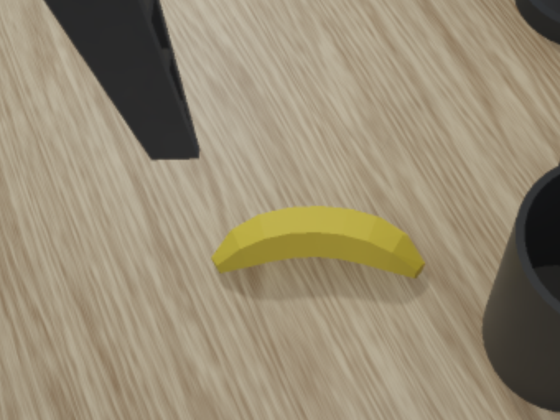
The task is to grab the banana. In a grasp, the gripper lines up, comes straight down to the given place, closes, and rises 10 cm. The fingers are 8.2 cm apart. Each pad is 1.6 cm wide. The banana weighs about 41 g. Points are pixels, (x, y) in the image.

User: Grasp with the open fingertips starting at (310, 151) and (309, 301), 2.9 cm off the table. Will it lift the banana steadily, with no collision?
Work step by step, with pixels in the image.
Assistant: Way in: clear.
Between the pads: nothing. They close 0.4 cm short of it.
Answer: No.
